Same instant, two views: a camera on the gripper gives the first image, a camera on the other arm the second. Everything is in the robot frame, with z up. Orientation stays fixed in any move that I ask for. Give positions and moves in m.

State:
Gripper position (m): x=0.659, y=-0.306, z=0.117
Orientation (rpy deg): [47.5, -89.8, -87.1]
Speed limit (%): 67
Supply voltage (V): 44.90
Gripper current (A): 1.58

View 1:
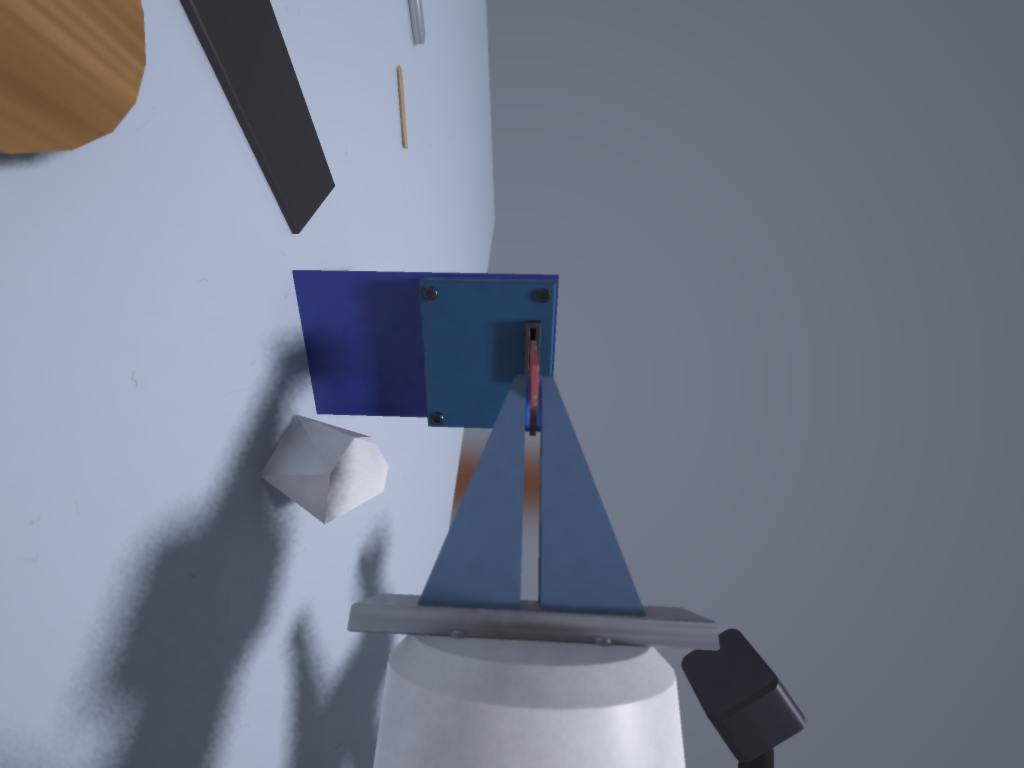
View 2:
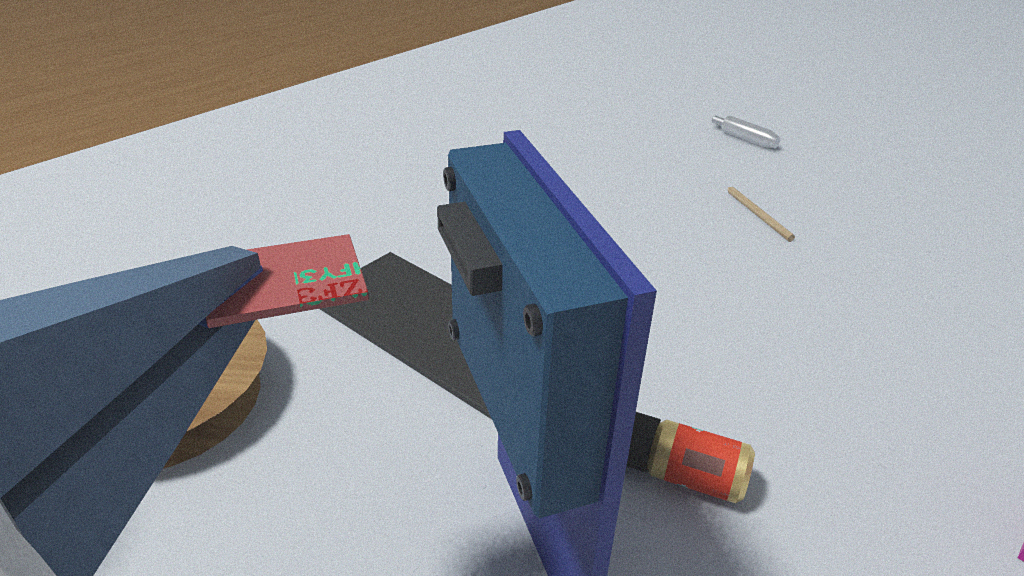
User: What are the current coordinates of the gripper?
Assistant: x=0.659, y=-0.306, z=0.117
